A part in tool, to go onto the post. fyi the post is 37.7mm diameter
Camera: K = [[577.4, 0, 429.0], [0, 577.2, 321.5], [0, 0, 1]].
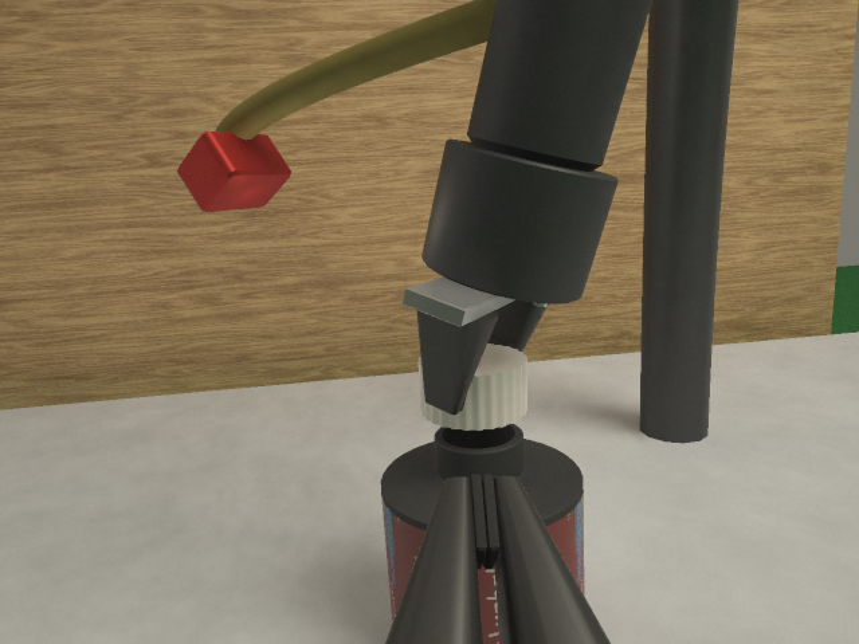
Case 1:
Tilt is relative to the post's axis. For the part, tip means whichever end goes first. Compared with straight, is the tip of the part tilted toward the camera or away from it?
The tip is tilted 2° away from the camera.
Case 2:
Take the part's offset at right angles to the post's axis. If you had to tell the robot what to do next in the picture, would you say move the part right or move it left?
I'd say move it right.
